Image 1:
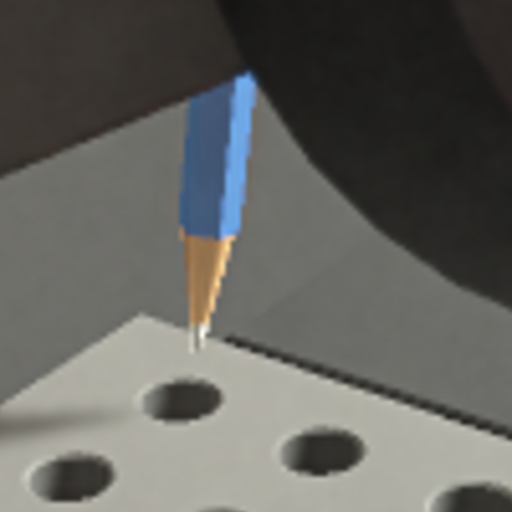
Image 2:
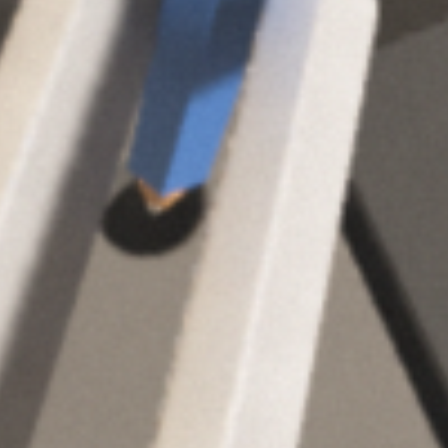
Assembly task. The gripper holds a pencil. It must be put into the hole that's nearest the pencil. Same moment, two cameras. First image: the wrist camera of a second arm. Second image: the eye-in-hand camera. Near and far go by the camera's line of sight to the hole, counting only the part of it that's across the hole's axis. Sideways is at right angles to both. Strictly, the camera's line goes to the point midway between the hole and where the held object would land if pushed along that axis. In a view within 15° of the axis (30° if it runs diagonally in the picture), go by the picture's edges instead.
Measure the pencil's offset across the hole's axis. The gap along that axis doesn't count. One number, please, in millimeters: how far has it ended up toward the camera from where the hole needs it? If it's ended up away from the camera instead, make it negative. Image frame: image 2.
+2.9 mm
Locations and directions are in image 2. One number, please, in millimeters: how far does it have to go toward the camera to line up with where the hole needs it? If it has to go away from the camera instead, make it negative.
-2.9 mm
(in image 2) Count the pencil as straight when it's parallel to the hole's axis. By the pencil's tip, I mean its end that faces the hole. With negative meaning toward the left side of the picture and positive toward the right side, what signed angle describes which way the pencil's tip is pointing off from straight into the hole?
-7.3°
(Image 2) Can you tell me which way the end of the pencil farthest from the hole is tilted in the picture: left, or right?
Right
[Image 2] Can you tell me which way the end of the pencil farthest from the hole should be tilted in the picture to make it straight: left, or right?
Left
